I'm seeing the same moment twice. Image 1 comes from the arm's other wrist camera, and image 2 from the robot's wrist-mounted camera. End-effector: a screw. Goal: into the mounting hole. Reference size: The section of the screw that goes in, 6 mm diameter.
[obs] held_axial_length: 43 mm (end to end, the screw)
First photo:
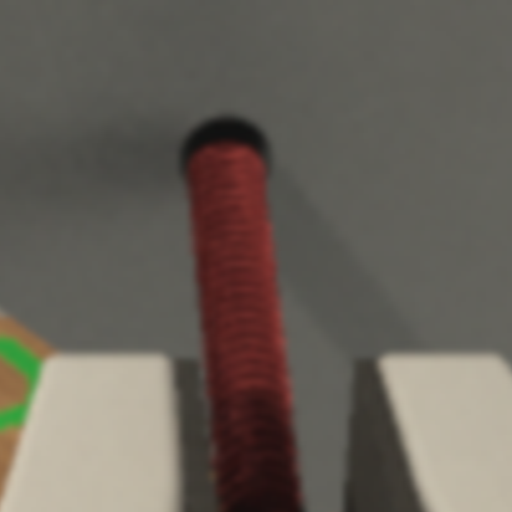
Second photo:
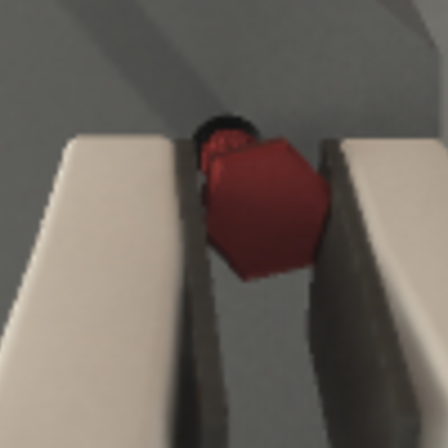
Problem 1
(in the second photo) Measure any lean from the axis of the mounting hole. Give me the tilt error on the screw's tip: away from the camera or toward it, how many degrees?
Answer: Away from the camera, 20°

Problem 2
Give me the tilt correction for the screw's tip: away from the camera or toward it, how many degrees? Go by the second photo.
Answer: Toward the camera, 20°
